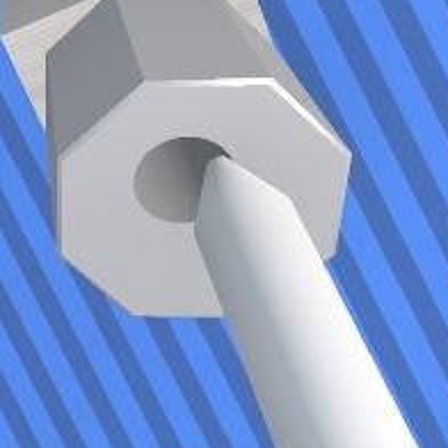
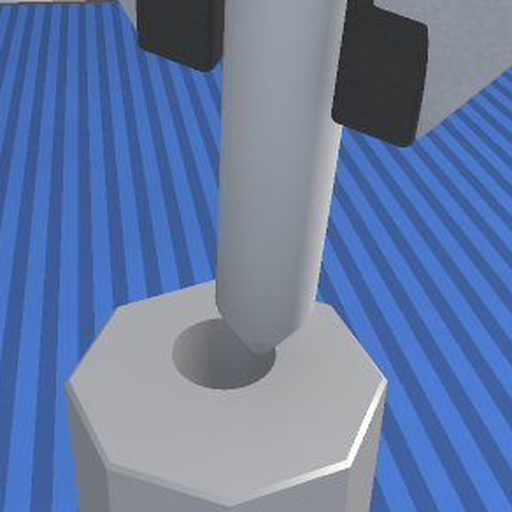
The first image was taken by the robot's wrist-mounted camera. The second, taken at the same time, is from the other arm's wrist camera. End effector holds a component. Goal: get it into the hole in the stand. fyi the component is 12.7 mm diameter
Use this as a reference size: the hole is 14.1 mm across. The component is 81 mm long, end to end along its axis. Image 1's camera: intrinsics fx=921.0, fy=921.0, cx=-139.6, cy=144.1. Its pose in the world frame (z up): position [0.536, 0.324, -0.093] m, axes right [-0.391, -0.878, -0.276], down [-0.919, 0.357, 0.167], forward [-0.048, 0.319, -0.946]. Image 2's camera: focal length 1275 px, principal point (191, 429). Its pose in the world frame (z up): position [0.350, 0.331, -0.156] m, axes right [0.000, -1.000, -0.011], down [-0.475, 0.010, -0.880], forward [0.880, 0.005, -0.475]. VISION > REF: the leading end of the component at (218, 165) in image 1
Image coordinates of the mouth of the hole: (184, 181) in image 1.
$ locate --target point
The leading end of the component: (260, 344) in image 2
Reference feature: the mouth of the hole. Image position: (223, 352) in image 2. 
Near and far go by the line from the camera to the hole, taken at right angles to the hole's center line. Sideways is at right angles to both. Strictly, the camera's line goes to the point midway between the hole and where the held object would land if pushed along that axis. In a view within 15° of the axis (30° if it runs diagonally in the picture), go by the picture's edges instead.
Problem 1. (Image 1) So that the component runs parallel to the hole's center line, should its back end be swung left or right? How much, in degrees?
left, 1 degree
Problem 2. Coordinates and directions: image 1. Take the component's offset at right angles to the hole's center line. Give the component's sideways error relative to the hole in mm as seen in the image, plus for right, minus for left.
+5 mm
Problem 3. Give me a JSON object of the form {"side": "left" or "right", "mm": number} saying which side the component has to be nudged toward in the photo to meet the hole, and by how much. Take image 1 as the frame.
{"side": "left", "mm": 5}
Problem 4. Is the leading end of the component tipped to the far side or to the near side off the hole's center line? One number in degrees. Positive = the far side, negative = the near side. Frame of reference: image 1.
-15
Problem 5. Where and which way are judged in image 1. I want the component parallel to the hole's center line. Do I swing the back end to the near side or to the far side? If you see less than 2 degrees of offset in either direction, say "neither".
near side
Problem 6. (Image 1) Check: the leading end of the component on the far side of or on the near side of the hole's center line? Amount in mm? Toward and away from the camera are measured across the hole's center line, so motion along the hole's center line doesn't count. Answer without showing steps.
near side, 1 mm
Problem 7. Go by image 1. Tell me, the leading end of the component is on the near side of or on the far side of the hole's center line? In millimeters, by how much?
near side, 1 mm
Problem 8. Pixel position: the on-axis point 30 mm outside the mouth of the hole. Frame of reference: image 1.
(229, 307)
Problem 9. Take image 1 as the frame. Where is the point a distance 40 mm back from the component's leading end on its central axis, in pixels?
(327, 411)
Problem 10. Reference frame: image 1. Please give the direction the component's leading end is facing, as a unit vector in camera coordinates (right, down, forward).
[0.00, -0.64, 0.77]
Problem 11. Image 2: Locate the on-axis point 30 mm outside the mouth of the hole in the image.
(225, 167)
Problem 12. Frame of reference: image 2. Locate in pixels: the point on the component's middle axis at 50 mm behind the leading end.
(285, 81)
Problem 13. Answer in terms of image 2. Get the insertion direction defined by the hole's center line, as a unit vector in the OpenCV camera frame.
[0.01, 0.69, 0.73]
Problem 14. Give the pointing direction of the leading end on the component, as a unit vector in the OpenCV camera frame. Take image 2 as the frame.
[0.00, 0.47, 0.88]
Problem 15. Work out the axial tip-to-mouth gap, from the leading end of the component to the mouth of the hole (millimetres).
1 mm
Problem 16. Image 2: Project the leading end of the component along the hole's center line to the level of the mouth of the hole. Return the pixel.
(260, 347)
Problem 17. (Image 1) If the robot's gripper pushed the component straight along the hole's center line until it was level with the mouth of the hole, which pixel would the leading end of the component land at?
(217, 163)
